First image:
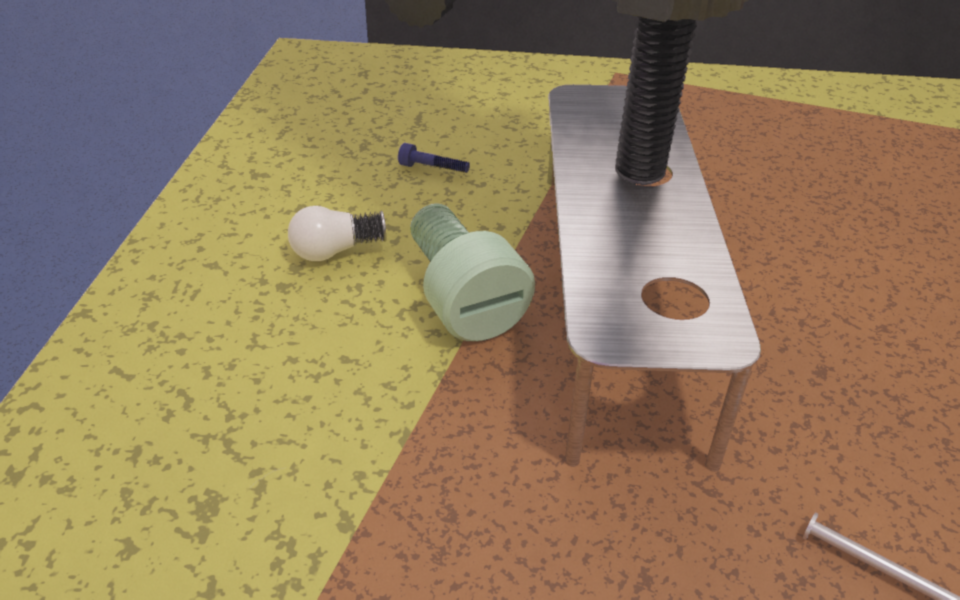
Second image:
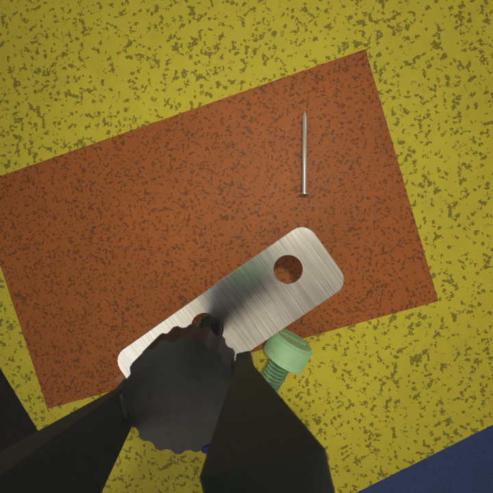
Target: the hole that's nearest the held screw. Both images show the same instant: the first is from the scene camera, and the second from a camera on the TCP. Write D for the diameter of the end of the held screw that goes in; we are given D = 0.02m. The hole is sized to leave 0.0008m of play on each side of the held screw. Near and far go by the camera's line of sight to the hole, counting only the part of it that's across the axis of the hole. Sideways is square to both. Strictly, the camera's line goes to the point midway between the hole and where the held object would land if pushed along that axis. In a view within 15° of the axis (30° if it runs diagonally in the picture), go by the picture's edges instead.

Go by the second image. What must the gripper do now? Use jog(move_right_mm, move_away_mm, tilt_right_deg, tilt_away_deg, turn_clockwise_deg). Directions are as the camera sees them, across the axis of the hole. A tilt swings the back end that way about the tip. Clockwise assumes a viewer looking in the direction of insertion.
jog(-4.3, 2.7, -1, 3, 0)
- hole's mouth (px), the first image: (644, 171)
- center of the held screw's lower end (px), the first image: (639, 170)
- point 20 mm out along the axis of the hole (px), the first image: (652, 124)
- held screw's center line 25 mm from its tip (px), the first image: (650, 112)
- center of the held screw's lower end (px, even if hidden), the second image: (211, 327)
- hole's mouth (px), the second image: (205, 326)
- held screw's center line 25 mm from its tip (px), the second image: (205, 339)
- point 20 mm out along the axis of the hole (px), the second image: (198, 336)
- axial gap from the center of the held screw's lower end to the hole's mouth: 2.6 mm
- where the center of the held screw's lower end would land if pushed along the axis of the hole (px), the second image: (211, 326)
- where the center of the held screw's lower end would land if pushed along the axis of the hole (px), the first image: (638, 176)
